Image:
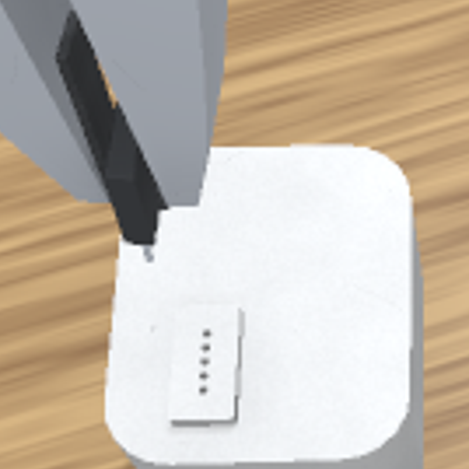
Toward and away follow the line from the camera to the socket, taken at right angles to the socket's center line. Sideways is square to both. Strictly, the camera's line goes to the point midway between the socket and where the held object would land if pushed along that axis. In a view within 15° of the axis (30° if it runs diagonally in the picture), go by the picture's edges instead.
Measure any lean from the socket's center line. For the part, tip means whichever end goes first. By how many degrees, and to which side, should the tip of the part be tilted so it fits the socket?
5° to the right
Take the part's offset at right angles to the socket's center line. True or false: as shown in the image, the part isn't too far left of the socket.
True
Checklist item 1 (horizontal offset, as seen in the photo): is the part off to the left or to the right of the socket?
Right
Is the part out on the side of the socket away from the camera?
No
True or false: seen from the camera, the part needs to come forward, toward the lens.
False
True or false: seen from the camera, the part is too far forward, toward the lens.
True
